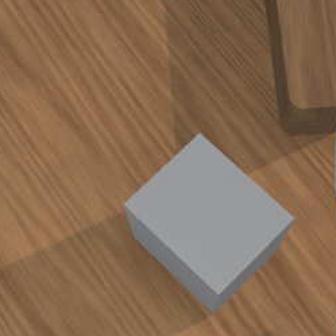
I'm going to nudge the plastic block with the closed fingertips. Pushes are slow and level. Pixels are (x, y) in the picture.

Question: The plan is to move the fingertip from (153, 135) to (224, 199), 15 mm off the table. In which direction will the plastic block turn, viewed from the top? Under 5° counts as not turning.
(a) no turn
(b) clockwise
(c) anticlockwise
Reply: b
